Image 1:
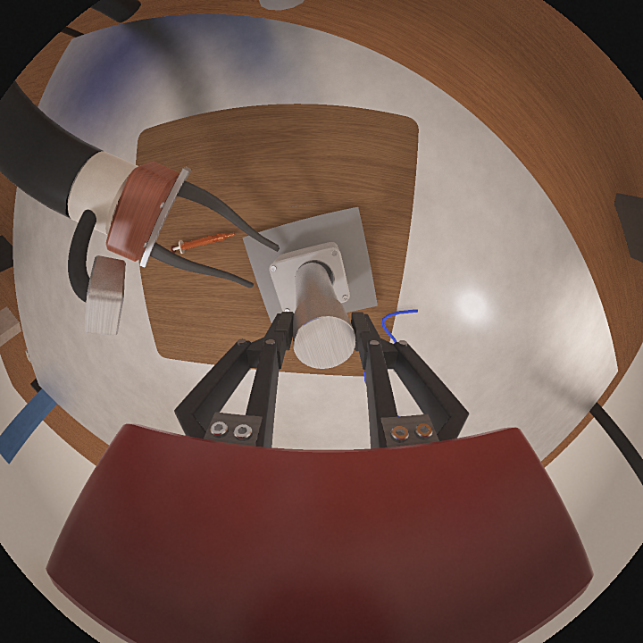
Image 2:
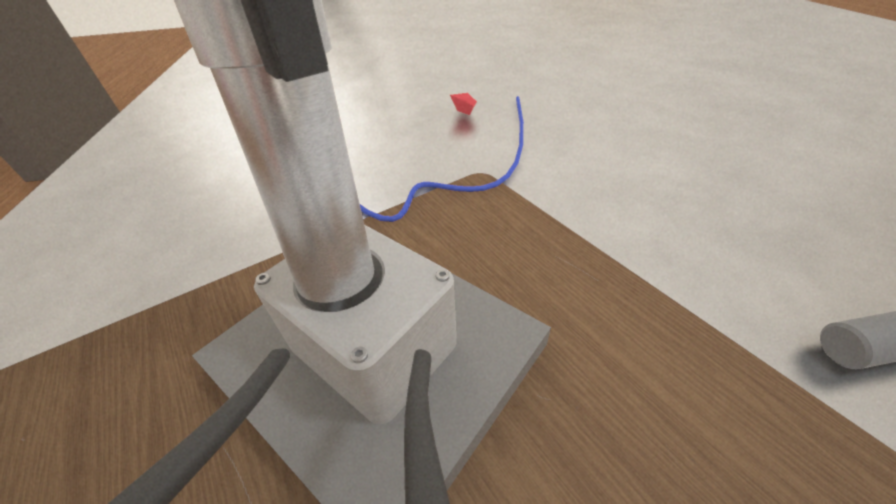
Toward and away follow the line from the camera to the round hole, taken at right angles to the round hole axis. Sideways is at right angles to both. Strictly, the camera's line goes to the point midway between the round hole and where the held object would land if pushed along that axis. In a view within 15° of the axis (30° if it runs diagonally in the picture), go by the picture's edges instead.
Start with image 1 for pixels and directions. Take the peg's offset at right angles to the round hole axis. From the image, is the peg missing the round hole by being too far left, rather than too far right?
Yes
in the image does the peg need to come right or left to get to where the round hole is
right
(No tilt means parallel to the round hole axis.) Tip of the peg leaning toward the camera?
Yes
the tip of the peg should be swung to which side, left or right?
right
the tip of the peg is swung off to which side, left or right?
left
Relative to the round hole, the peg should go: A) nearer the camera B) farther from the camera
B
